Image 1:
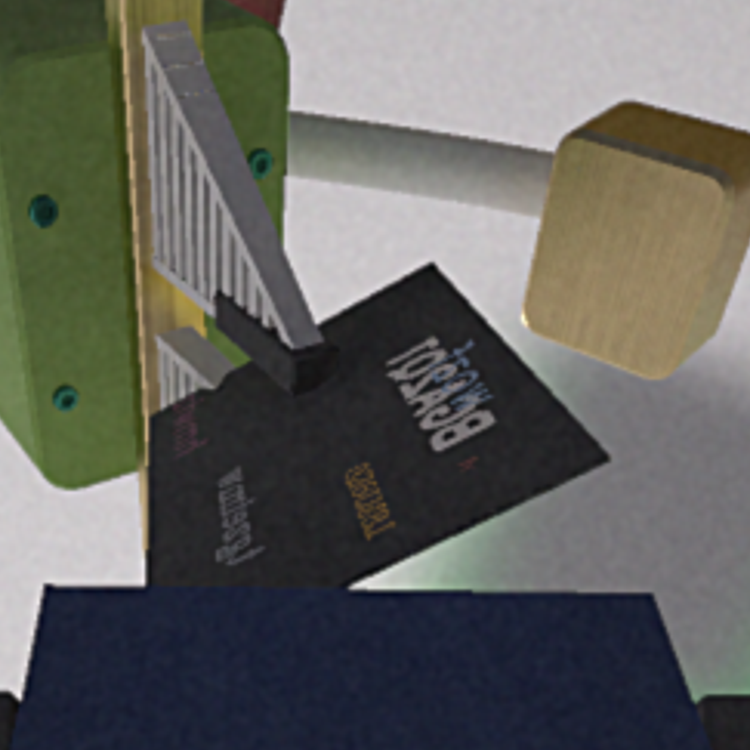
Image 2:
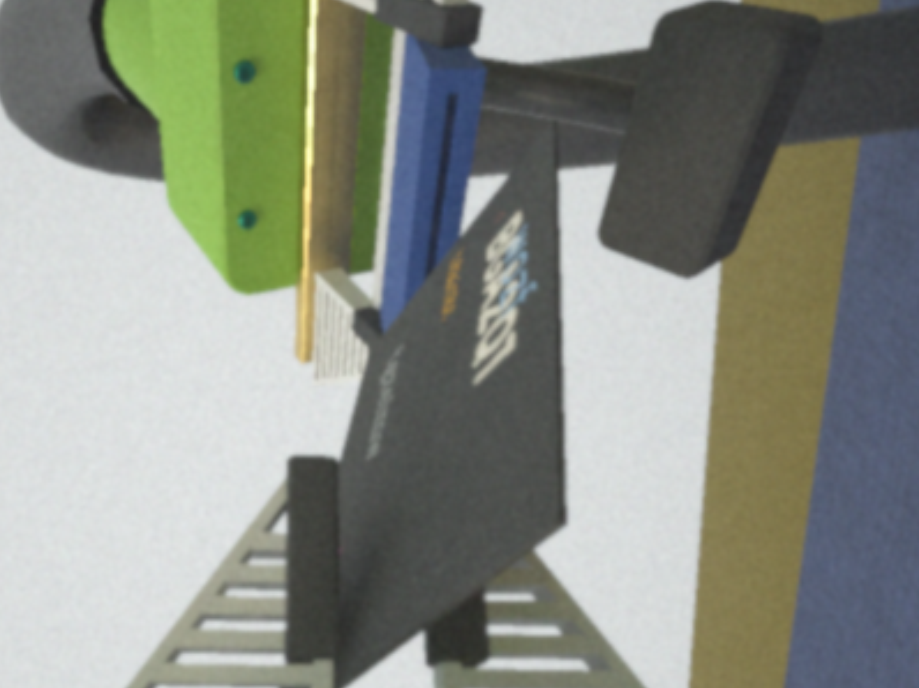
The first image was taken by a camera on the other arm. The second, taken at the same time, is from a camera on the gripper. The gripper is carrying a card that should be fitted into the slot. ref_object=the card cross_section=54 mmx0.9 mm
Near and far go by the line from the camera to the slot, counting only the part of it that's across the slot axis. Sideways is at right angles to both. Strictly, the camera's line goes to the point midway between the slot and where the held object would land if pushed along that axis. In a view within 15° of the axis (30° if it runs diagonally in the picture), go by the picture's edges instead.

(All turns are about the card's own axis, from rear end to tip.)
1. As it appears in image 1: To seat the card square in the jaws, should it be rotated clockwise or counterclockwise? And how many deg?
Clockwise, 27°
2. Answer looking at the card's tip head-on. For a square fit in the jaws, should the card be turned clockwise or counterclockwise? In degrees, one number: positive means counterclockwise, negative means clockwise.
-27
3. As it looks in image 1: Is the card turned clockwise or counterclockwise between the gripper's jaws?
Counterclockwise
